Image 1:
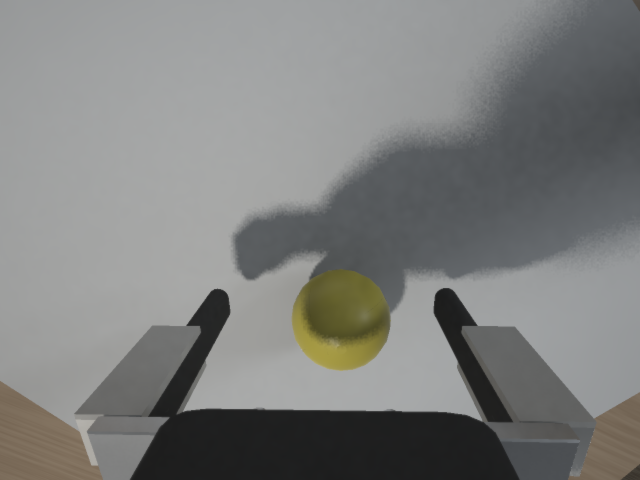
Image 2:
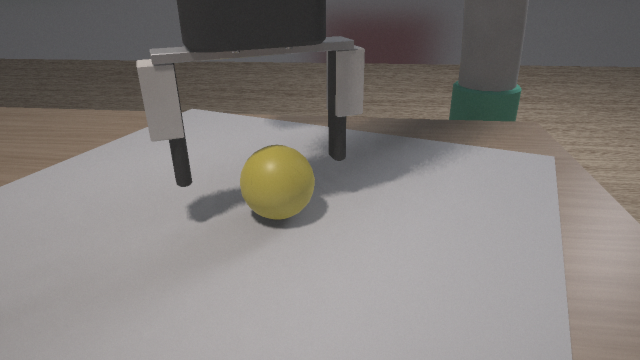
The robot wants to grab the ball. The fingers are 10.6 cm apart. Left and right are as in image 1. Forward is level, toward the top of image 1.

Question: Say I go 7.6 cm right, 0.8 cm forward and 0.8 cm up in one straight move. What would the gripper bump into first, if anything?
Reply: The ball
